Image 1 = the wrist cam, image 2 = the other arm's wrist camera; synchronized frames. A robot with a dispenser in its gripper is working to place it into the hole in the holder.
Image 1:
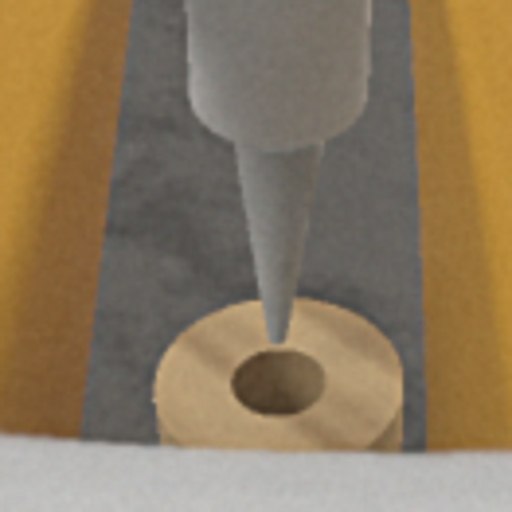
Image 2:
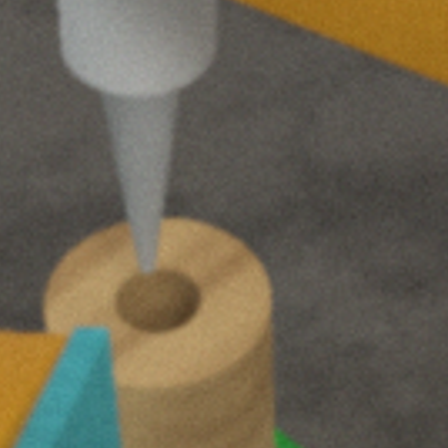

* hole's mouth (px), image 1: (278, 382)
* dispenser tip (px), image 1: (277, 338)
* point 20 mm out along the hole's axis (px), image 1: (270, 200)
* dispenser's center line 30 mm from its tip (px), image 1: (278, 41)
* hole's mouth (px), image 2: (158, 300)
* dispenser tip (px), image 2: (146, 266)
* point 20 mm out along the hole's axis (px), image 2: (146, 140)
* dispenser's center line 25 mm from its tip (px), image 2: (139, 49)
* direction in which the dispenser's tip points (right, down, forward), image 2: [-0.08, 0.70, 0.71]
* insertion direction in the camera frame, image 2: [-0.06, 0.68, 0.74]
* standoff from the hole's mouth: 4.5 mm
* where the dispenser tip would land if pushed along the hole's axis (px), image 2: (149, 300)
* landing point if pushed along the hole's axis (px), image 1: (278, 375)
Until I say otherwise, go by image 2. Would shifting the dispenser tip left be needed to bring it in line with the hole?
no
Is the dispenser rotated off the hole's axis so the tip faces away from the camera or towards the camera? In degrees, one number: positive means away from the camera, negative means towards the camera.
-2
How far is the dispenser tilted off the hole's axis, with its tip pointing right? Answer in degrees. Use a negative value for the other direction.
-2
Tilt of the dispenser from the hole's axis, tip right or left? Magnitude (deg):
left, 2 deg
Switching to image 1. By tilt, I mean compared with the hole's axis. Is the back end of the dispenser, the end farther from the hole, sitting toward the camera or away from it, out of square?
Toward the camera
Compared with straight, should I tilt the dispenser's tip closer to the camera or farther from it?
Closer to the camera.
